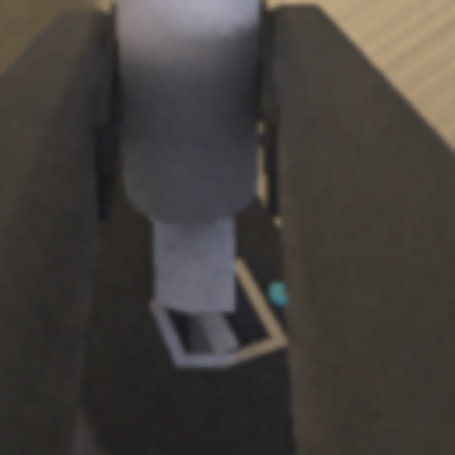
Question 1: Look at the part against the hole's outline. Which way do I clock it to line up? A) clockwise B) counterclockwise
B

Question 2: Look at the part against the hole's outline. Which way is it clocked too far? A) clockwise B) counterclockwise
A

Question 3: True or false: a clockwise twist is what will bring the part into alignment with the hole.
False

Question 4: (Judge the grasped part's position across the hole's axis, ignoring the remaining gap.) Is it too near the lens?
No

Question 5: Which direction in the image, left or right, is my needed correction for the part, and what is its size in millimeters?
Right, 1.7 mm

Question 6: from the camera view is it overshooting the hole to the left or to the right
to the left
